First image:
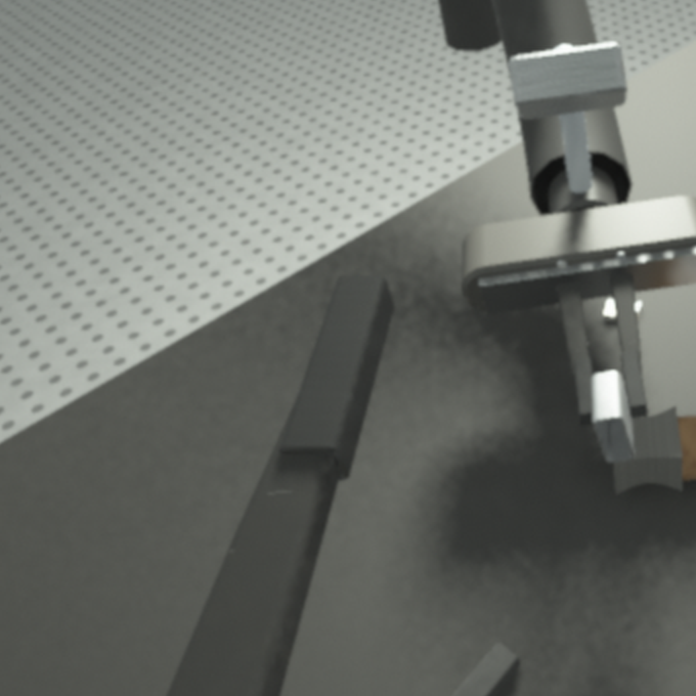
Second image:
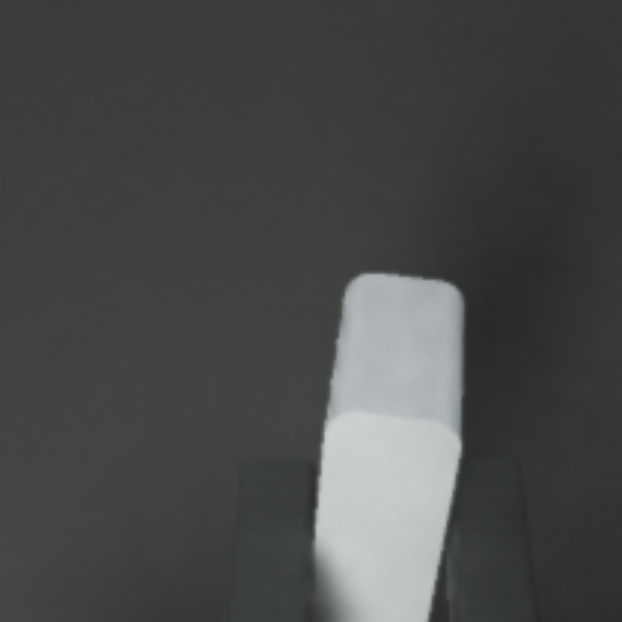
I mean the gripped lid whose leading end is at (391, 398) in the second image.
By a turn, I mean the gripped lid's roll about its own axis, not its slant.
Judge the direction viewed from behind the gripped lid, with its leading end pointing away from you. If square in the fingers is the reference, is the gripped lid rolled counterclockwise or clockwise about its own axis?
clockwise

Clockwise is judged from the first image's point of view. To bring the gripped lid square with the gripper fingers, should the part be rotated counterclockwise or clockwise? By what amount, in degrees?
clockwise, 5 degrees

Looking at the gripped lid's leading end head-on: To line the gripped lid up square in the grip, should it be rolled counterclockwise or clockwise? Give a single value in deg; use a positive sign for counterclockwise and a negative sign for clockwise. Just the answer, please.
-5

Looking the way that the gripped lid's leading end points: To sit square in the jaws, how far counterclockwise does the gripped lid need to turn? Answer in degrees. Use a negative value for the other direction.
5
